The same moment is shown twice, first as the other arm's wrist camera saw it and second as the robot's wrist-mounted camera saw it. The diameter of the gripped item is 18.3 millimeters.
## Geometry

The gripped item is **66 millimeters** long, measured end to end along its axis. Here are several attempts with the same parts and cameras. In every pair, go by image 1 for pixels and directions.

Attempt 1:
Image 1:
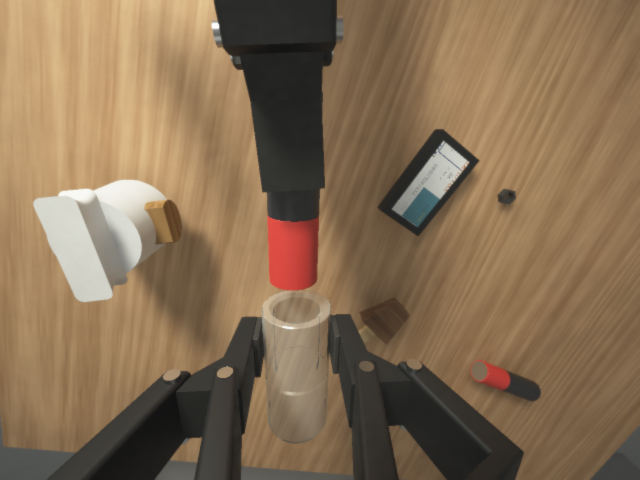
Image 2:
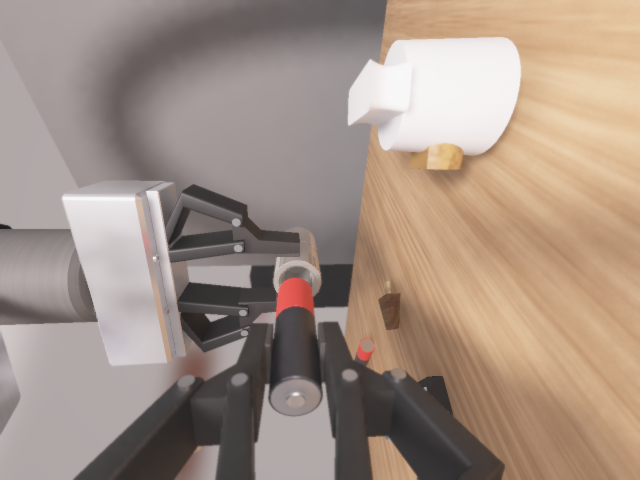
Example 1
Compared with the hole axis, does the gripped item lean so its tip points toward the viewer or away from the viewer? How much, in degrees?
0°
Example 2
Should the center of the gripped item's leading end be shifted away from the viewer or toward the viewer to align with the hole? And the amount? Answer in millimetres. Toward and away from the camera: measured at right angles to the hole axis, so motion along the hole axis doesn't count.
away, 1.3 mm
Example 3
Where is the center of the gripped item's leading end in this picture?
(293, 279)
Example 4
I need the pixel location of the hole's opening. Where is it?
(296, 306)

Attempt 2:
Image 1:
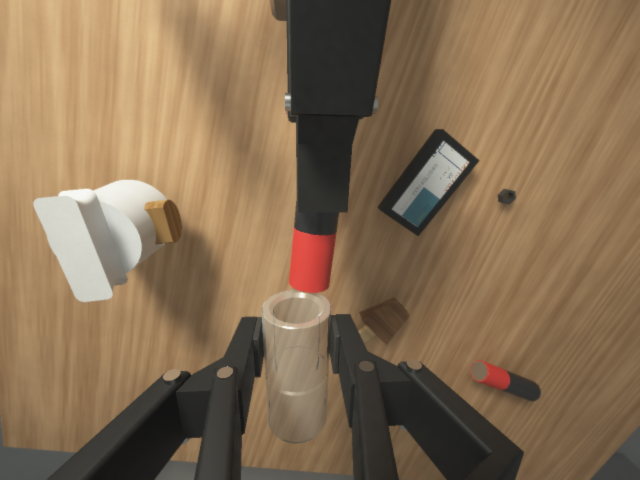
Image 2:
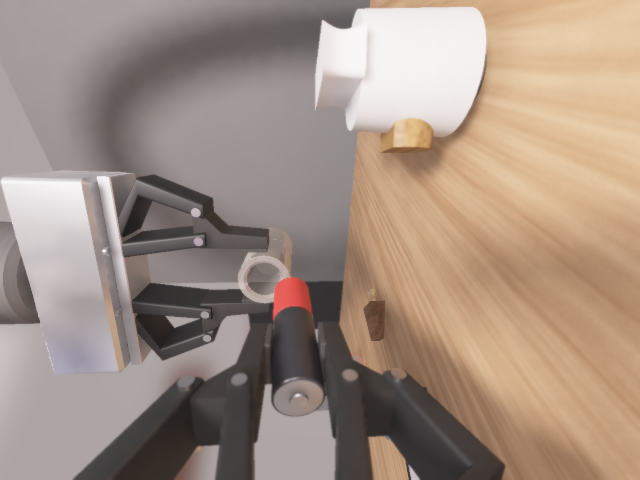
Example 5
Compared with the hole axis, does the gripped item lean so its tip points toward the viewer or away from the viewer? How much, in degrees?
toward, 3°
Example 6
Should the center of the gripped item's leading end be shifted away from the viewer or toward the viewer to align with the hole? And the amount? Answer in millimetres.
toward, 14.7 mm
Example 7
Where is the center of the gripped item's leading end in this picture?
(309, 284)
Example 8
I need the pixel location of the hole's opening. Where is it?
(296, 306)

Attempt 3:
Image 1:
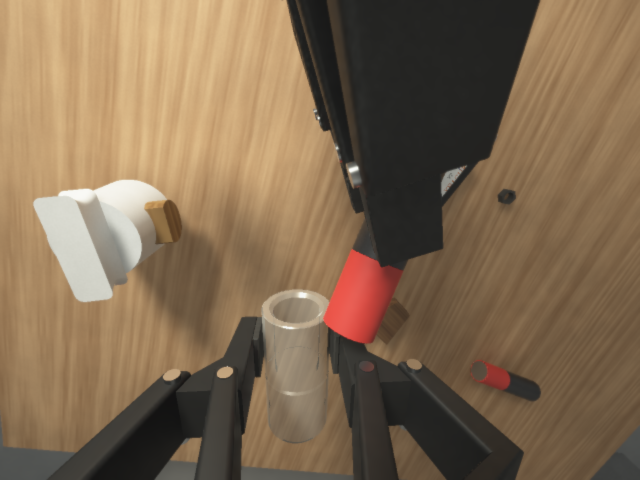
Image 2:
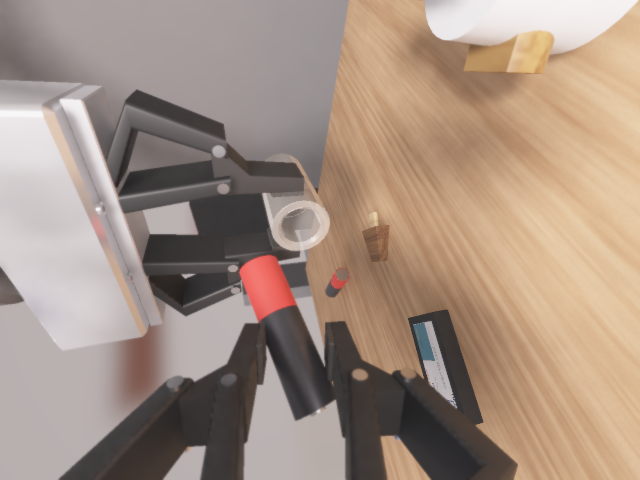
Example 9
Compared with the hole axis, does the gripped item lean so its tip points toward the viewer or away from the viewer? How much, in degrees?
toward, 17°
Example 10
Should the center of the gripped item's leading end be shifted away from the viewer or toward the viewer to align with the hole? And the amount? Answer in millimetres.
away, 19.2 mm
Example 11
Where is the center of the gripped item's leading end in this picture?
(347, 329)
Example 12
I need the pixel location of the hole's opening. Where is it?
(296, 306)
